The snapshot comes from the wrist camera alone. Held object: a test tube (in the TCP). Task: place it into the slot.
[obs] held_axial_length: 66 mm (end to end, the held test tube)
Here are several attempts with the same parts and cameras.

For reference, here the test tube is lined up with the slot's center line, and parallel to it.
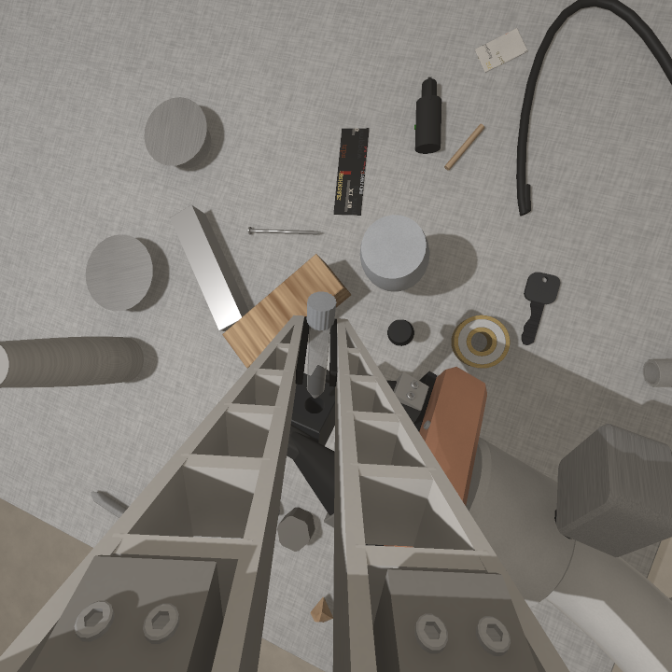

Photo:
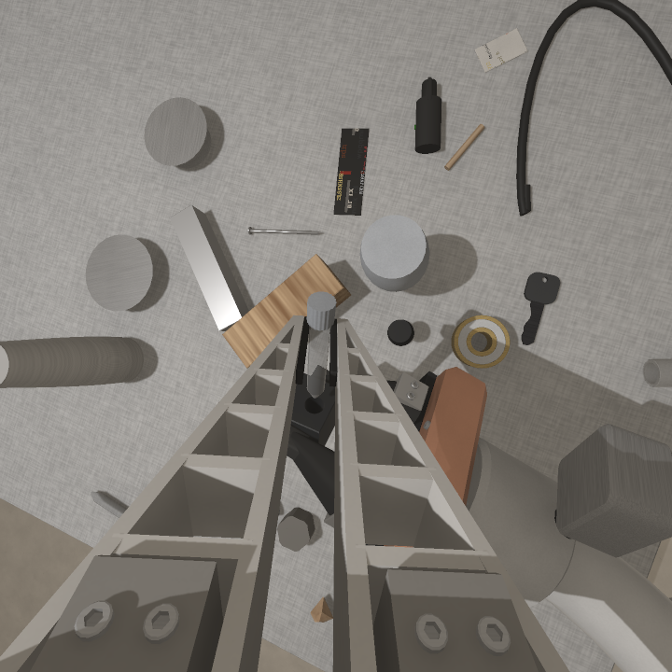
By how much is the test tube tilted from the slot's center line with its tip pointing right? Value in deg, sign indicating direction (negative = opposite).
0
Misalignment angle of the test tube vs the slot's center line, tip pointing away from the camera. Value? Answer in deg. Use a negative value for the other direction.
0
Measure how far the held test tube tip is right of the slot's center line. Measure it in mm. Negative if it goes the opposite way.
0.0

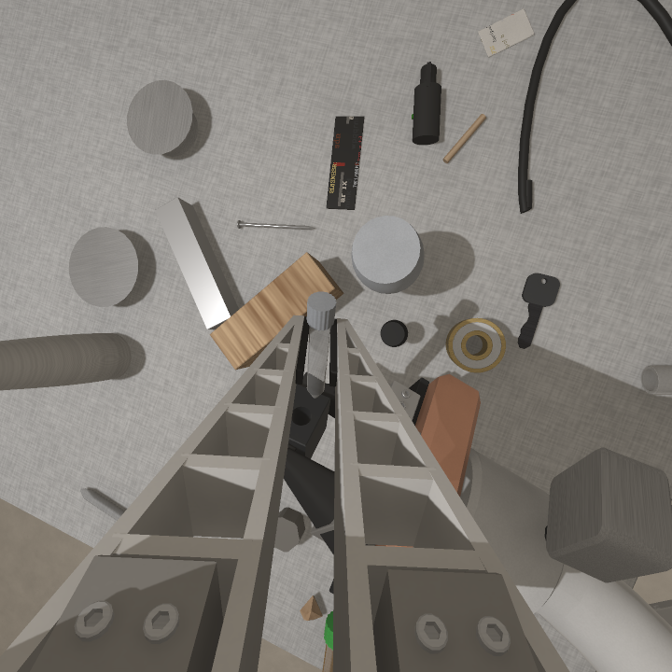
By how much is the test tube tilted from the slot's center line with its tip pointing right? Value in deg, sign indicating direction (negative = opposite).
0
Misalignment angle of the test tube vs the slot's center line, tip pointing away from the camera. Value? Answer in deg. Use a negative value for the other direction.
-3
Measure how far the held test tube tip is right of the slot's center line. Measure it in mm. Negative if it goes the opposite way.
6.3

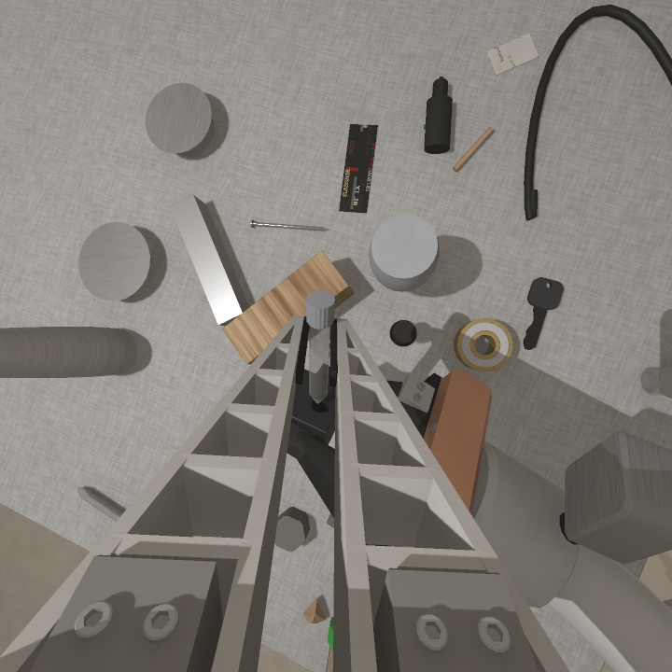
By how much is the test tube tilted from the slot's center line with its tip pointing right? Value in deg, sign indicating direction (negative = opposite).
5
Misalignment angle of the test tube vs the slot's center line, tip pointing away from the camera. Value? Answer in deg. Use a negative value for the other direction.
-3
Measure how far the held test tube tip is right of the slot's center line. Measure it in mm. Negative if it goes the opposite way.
-1.6

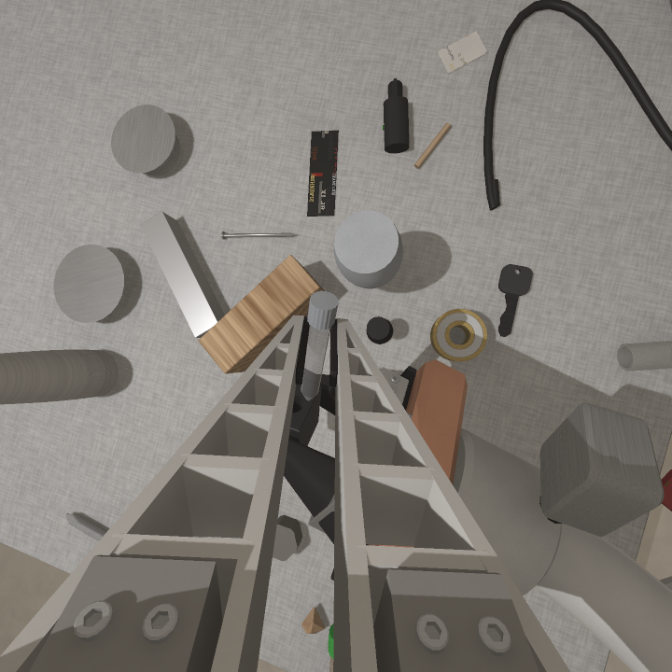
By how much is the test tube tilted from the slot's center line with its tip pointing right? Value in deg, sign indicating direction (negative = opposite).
-4
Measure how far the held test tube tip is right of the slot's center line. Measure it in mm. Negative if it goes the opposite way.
7.5

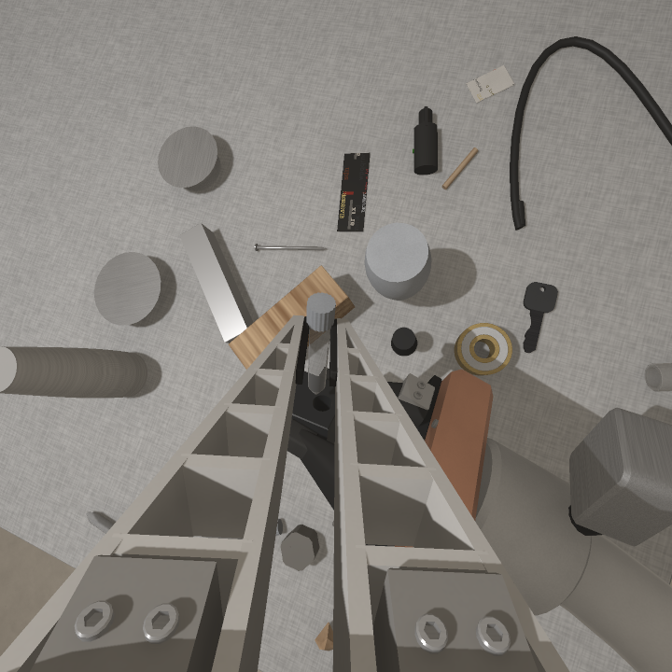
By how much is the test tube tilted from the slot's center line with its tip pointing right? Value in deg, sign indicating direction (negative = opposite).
0
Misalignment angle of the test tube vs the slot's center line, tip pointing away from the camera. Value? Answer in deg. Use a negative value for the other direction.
8
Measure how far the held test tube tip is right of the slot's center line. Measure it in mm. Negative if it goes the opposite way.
-3.7

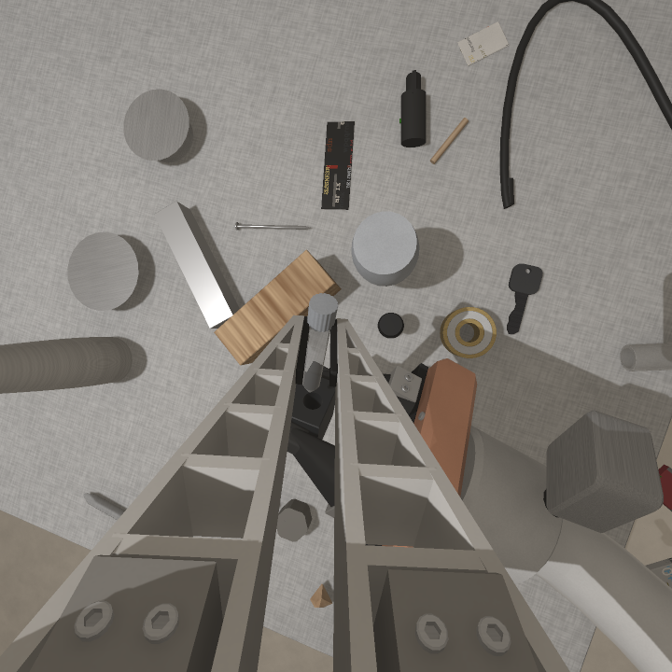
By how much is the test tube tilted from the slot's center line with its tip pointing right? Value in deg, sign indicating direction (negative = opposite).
-2
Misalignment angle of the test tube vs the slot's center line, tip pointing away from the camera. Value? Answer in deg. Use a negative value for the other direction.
2
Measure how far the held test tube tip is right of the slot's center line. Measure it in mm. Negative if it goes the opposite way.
-1.9

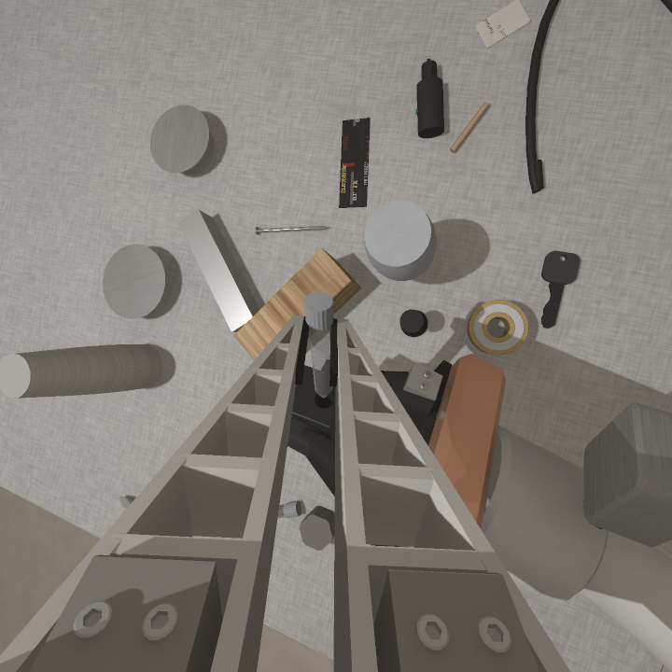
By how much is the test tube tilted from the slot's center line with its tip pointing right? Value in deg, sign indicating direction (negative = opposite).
0
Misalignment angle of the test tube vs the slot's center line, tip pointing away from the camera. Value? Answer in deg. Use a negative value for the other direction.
0
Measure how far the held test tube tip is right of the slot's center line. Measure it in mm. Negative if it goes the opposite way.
-0.1
